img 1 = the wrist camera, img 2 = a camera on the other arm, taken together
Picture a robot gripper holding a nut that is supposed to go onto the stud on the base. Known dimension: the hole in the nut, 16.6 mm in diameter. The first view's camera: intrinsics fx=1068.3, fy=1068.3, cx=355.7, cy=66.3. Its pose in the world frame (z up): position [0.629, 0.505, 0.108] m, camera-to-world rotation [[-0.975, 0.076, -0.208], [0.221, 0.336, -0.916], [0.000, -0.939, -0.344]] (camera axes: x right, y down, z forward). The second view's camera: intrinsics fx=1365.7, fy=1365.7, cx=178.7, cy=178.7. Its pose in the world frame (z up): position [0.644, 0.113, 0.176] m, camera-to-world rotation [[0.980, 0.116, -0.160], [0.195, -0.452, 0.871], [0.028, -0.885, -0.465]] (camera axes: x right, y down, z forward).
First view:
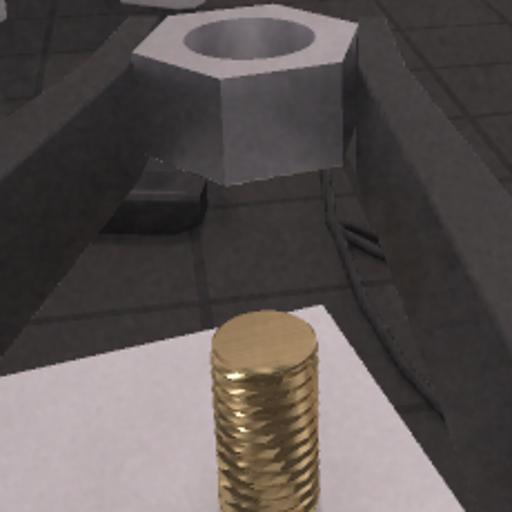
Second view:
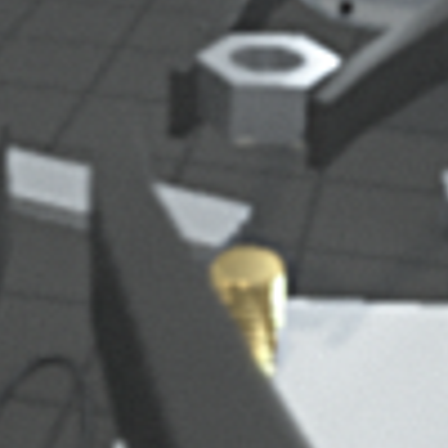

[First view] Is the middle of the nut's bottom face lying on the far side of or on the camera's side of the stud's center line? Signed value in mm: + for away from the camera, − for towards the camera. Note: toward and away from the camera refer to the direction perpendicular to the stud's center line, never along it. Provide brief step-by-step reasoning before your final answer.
The first view: bottom at [253, 136], stud at [264, 338]
The second view: bottom at [264, 117], stud at [248, 265]
Let g be the gap along the axis, d the offset away from the first view's camera, and s the offset to the right in the first view
s ≈ -0.5 mm
In the first view it looks 25.5 mm out along the axis: 0.83 g + 0.56 d = 25.5
In the second view it looks 31.7 mm out along the axis: 0.86 g - 0.5 d + 0.12 s = 31.7
Solving: g = 34.1 mm, d = -4.9 mm
=> -4.9
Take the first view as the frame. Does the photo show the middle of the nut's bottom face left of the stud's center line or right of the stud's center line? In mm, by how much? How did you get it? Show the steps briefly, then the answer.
Bottom at [253, 136], stud at [264, 338]
Gap along the axis ≈ 34.2 mm
Pushed straight on, it lands at [261, 358]
Its miss has a component of 3.4 px left
Scale that way ≈ 7.01 px/mm
Offset = 3.4 / 7.01 = 0.5 mm
=> 0.5 mm left
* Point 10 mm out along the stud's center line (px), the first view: [261, 278]
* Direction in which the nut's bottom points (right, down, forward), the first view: [0.00, 0.94, 0.34]
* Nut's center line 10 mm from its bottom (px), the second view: [267, 74]
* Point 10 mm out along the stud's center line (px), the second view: [250, 226]
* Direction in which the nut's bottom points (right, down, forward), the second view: [-0.03, 0.88, 0.47]
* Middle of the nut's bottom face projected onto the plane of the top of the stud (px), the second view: [256, 254]
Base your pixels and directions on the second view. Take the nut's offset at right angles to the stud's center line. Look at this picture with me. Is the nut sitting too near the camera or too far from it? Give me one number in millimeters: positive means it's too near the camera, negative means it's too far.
-4.6 mm
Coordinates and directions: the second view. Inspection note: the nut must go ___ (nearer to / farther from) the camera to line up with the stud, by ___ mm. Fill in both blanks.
Nearer to, 4.6 mm
